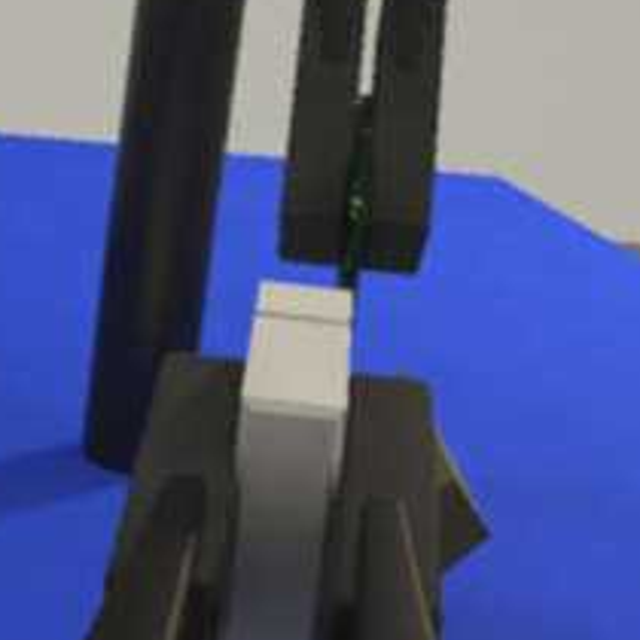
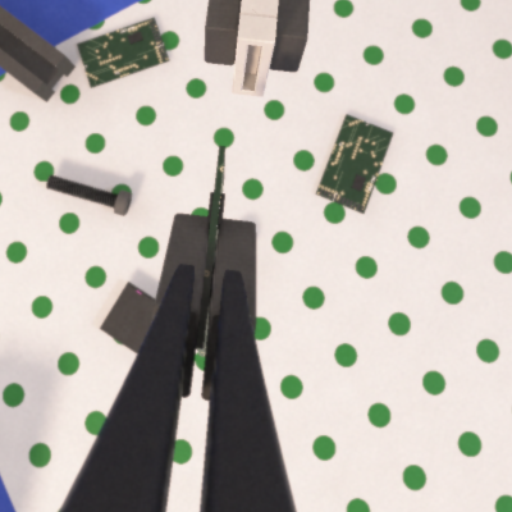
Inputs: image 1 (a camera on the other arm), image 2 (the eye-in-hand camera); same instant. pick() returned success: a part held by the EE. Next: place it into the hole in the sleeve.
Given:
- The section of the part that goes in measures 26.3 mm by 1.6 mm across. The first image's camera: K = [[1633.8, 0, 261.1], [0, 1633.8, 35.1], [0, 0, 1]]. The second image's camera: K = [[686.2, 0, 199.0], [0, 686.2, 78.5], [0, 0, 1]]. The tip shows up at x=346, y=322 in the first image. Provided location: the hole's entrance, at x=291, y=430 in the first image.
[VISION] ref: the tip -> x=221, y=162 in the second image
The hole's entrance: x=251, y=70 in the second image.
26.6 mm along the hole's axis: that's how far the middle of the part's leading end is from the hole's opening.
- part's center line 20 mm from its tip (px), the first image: x=350, y=251
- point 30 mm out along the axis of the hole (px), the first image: x=305, y=300
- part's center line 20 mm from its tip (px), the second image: x=213, y=241
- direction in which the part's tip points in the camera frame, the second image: [0.12, -0.90, 0.42]
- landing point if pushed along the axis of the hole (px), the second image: x=232, y=69
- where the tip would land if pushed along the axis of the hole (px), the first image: x=340, y=440

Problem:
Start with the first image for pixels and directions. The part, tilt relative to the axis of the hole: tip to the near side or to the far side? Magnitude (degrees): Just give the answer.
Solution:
0°

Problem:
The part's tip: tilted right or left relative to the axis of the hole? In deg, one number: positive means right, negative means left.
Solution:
0

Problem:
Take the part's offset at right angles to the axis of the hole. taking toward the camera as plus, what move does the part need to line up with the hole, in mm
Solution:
+1 mm

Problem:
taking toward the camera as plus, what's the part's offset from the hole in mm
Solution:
-1 mm

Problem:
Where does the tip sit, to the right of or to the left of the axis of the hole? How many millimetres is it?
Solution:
right, 5 mm

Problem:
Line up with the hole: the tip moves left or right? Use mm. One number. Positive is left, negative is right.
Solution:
5

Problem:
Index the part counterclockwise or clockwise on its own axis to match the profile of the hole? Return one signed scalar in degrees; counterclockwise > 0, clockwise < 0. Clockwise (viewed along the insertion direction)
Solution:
-1

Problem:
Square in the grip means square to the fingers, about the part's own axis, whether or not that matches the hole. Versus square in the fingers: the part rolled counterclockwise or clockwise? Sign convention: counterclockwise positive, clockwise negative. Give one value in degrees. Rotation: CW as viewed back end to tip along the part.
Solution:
2
